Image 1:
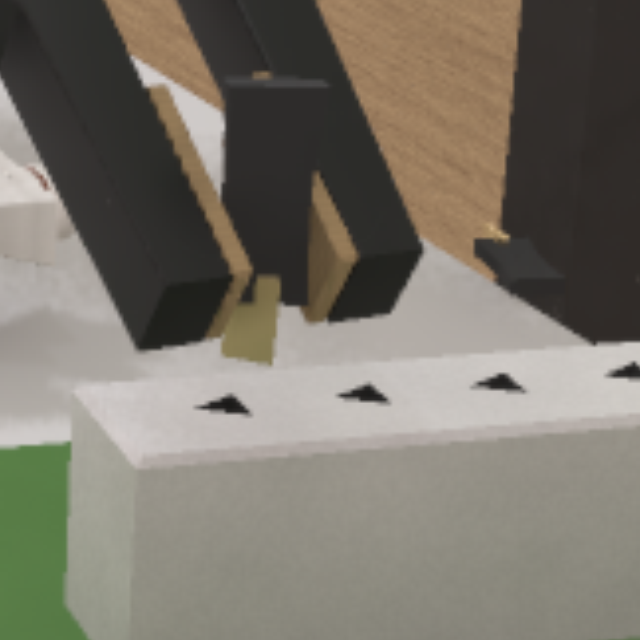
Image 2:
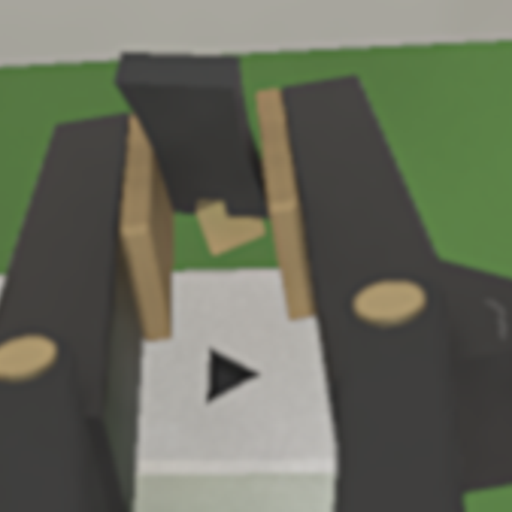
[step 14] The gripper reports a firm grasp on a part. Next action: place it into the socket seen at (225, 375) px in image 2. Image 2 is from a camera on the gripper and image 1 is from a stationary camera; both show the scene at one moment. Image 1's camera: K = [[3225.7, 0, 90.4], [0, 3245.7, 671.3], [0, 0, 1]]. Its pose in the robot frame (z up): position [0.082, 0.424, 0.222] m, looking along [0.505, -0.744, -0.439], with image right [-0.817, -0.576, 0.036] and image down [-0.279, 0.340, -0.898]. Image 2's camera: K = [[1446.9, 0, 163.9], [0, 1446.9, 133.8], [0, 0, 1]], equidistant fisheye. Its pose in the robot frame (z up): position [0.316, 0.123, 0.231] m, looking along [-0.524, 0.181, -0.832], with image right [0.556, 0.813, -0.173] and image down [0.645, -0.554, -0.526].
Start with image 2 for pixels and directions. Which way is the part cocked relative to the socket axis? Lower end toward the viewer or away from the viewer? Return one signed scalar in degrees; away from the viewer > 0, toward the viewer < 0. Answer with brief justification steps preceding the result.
If it were straight, the part would be seen about 29° from end-on
It's seen about 30° from end-on
Its top leans 30 - 29 = 1° away from the viewer, so its lower end points toward the viewer
Answer: -1
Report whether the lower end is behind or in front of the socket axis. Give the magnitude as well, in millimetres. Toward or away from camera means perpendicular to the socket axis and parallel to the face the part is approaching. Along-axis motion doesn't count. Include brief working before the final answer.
Image 2: lower end at (233, 232), socket at (225, 375)
Image 1: lower end at (251, 356), socket at (226, 406)
Let g be the gap along the axis, d the offset away from image 2's camera, and s the offset to the right in image 2
s ≈ 5.2 mm
In image 2 it looks 13.3 mm out along the axis: 0.4 g + 0.91 d - 0.04 s = 13.3
In image 1 it looks 5.3 mm out along the axis: 0.93 g - 0.28 d - 0.22 s = 5.3
Solving: g = 10.1 mm, d = 10.4 mm
Answer: Behind, 10.4 mm
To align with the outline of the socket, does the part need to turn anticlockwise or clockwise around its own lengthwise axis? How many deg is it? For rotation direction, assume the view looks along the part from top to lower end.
Anticlockwise, 7°
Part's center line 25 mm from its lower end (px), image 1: (273, 124)
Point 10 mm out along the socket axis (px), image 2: (211, 336)
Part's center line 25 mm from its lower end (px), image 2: (186, 97)
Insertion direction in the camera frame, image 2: [0.17, 0.53, 0.83]
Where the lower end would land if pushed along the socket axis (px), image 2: (246, 276)
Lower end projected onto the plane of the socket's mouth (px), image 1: (246, 445)
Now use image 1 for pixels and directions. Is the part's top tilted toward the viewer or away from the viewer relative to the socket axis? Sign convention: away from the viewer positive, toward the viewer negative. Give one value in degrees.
+1
